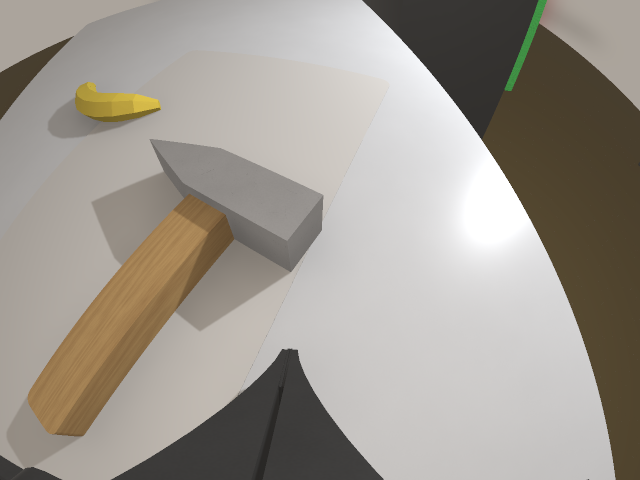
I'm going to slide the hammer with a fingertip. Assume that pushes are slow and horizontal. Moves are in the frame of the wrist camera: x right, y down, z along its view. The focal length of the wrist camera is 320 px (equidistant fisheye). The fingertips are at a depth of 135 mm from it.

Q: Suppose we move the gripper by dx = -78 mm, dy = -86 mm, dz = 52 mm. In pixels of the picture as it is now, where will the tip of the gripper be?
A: (175, 189)

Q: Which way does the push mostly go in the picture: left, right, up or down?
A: up

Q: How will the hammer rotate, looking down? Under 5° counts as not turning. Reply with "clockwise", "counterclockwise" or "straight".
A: clockwise
